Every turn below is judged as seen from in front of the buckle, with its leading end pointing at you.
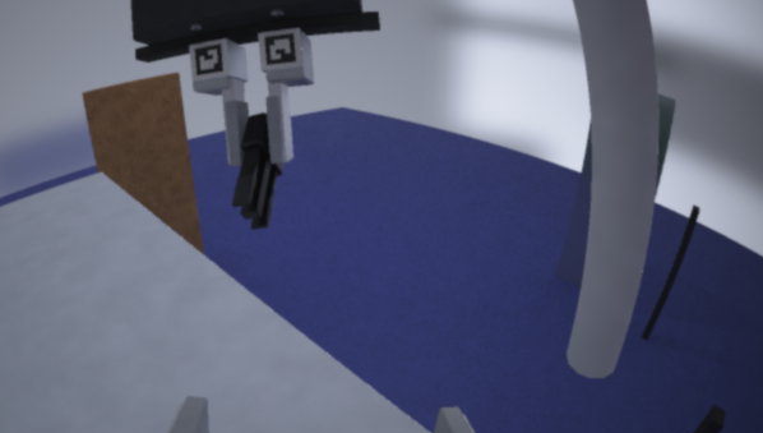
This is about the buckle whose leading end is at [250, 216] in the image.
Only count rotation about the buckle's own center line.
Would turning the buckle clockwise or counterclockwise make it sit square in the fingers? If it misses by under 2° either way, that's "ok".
clockwise
